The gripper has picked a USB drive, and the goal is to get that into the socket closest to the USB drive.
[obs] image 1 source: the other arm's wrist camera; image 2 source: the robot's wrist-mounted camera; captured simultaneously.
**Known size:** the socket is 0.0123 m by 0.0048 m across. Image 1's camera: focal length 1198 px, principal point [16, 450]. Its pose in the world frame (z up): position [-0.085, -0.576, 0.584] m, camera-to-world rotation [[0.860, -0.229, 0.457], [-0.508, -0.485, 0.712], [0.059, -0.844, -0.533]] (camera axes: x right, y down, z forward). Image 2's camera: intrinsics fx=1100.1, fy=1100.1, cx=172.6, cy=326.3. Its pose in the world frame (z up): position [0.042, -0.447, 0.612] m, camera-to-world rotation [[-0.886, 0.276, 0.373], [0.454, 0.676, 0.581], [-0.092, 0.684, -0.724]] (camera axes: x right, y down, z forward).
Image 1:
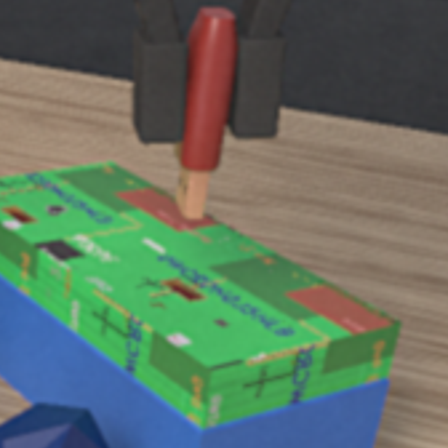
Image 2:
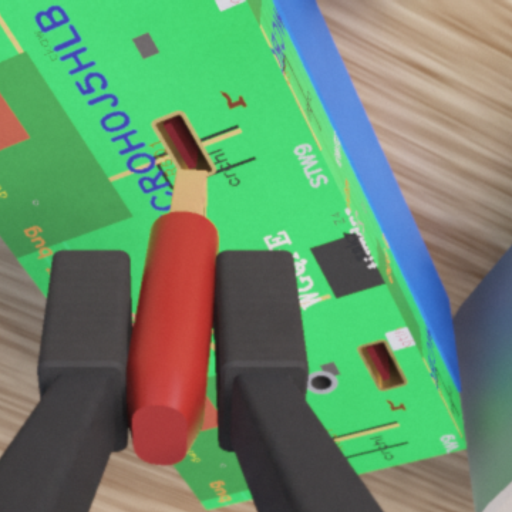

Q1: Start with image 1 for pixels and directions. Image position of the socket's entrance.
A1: [183, 290]
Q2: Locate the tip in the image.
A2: [188, 209]
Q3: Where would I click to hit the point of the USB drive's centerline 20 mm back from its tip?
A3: [200, 127]
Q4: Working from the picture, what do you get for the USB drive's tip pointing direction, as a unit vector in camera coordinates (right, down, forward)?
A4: [-0.06, 0.84, 0.54]
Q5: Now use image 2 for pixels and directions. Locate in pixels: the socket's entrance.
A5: [184, 147]
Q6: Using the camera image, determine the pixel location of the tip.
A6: [191, 202]
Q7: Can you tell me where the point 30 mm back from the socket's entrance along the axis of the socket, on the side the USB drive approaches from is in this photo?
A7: [167, 262]
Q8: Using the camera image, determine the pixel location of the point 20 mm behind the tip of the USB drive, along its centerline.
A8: [179, 292]
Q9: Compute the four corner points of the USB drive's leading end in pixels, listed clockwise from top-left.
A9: [176, 168], [207, 169], [205, 235], [176, 234]
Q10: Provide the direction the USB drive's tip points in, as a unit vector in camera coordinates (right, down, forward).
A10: [0.09, -0.68, 0.73]
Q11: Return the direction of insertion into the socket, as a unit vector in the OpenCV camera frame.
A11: [0.09, -0.68, 0.72]
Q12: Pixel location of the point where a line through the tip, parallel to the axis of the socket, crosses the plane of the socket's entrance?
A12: [203, 113]
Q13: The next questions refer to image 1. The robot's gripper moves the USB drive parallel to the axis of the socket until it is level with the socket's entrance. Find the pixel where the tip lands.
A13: [175, 301]
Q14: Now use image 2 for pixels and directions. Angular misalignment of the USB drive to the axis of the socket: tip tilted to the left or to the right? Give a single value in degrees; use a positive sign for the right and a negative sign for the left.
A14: 0
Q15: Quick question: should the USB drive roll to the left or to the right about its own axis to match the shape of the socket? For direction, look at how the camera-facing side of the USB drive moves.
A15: Left
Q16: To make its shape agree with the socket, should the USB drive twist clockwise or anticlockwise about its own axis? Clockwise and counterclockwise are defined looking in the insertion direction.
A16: Anticlockwise
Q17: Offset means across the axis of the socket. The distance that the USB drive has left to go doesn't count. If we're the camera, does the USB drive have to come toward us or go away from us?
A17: away from us
